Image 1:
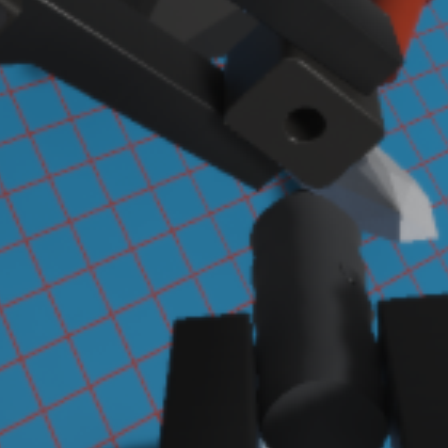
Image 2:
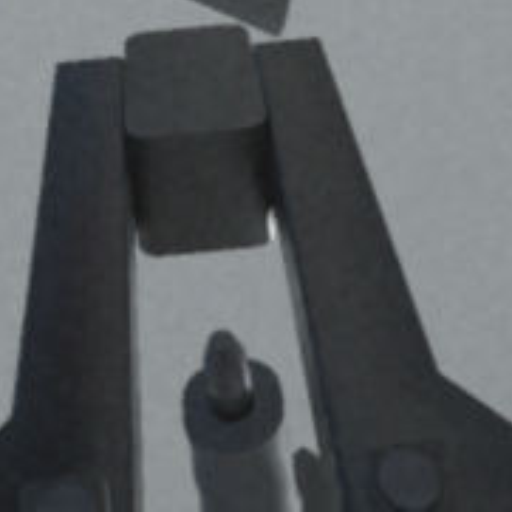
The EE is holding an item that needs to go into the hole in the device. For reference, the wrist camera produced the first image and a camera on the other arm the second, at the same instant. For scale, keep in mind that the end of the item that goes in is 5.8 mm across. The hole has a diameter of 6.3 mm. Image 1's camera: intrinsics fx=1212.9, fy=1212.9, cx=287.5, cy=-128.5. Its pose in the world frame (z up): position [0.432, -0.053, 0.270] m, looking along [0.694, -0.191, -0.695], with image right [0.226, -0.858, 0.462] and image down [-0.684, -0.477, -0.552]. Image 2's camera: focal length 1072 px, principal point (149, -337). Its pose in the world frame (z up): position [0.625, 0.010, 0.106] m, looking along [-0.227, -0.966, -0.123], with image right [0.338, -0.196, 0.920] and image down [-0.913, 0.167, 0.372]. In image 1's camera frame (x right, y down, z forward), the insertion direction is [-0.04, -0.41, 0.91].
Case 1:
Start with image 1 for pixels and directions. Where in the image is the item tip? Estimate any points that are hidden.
(301, 198)

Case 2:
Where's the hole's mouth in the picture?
(304, 125)

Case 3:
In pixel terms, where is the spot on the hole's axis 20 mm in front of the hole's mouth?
(311, 212)

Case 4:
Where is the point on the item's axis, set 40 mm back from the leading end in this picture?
(323, 415)

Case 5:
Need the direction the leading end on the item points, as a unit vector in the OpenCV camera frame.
[-0.05, -0.33, 0.94]

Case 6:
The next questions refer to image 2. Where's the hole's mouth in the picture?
(202, 190)

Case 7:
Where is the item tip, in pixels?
(221, 339)

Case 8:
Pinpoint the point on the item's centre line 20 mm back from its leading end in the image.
(245, 474)

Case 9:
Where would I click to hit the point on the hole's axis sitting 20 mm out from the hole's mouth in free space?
(214, 324)

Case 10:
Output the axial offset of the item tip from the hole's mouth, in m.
0.020 m

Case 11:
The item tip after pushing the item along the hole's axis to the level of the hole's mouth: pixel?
(208, 204)

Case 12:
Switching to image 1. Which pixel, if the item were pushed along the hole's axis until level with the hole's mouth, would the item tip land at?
(295, 113)

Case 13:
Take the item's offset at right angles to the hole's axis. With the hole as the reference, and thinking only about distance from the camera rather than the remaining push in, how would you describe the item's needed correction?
Further from the camera

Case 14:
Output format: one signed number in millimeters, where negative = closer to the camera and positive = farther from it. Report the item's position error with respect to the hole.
-2

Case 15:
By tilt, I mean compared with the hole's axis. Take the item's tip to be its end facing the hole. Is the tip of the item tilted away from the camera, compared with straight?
Yes

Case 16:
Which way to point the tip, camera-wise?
Toward the camera.
